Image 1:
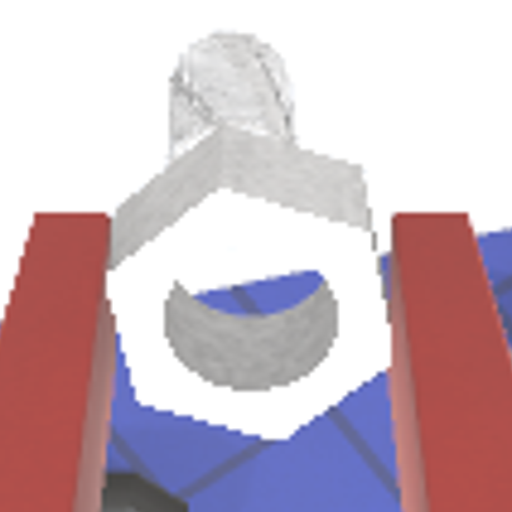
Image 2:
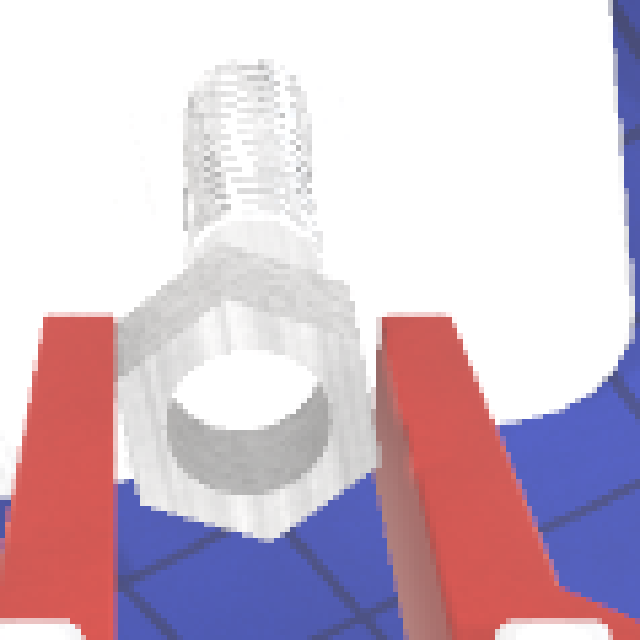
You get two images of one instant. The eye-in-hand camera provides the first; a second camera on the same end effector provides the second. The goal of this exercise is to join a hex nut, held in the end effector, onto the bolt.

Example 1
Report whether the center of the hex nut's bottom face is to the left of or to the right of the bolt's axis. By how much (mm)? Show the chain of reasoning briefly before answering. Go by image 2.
Leading end at x=242, y=361, bolt at x=252, y=269
Gap along the axis ≈ 12.9 mm
Pushed straight on, it lands at x=238, y=271
Its miss has a component of 14.0 px left
Scale that way ≈ 11.62 px/mm
Offset = 14.0 / 11.62 = 1.2 mm
=> Left, 1.2 mm
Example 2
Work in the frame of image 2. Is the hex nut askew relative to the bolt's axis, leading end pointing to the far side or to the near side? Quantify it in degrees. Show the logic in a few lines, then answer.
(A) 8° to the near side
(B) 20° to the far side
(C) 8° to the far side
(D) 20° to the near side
Leading end at x=242, y=361
10 mm back along its center line: x=248, y=423
If it were straight, that would be at x=245, y=439
The difference has a component of 14.5 px to the near side
At about 10.0 px/mm, that's 14.5 / 10.0 = 1.4 mm
Its back end leans asin(1.4 / 10) = 8° that way, so its leading end points to the far side
=> C
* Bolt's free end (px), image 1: x=233, y=188
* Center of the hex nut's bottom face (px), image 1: x=251, y=246
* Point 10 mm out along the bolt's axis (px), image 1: x=235, y=234
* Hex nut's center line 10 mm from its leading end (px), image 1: x=251, y=318
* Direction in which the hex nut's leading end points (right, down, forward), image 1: [0.00, -0.49, 0.87]
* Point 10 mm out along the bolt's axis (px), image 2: x=256, y=338
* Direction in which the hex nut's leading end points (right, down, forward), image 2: [0.00, -0.52, 0.85]
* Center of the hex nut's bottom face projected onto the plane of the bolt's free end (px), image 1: x=247, y=186
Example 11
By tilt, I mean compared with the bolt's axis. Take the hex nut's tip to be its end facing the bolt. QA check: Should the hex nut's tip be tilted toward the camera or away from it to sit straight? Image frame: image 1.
The tip should be tilted 8° away from the camera.
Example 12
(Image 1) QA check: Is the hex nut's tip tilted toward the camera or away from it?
The tip is tilted 8° toward the camera.
